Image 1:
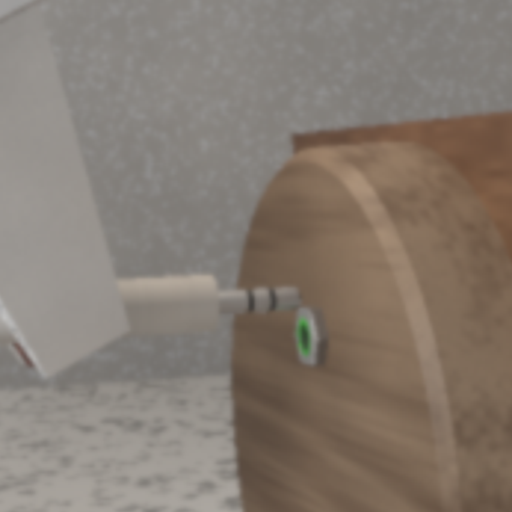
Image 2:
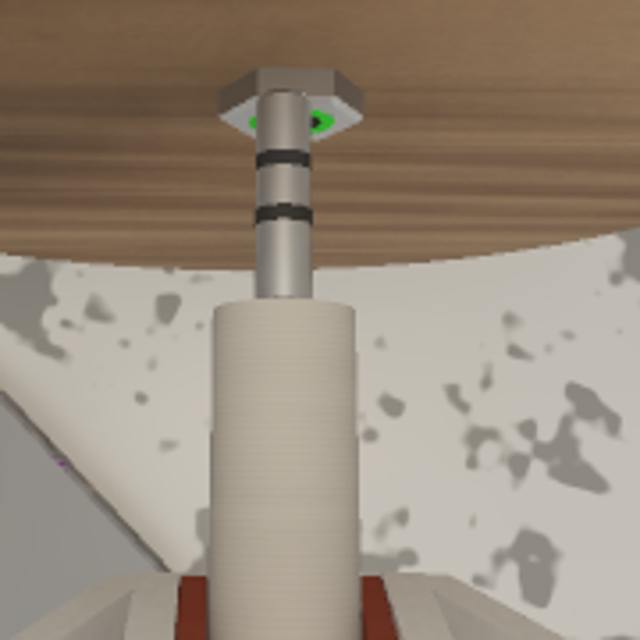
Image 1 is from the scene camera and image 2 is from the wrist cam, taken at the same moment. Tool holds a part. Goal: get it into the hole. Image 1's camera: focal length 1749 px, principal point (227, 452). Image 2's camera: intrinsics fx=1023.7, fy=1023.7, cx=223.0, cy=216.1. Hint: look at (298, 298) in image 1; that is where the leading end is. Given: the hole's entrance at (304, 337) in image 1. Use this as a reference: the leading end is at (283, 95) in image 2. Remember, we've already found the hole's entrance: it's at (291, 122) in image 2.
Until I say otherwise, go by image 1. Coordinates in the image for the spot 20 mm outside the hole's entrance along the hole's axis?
(179, 349)
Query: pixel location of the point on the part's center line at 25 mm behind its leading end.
(141, 307)
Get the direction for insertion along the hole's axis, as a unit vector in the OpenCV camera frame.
[0.96, -0.11, 0.27]
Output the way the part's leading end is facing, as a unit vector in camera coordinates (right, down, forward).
[0.96, -0.08, 0.27]
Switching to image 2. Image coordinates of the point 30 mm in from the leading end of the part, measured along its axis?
(284, 591)
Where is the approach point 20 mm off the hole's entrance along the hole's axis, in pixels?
(294, 413)
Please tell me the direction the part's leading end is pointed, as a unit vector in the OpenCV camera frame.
[0.01, -0.97, 0.26]
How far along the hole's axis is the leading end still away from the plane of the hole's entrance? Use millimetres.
0.2 mm
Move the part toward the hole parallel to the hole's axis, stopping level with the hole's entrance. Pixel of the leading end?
(283, 92)
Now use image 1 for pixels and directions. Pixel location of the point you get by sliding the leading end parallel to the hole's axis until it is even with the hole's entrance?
(300, 298)
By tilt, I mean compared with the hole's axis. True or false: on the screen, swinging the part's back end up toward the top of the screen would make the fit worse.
True
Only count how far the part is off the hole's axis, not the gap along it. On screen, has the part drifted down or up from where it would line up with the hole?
Up
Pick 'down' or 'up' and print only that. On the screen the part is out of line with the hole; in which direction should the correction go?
down
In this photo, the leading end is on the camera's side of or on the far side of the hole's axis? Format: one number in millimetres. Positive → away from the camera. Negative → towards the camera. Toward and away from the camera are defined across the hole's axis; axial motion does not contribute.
0.4
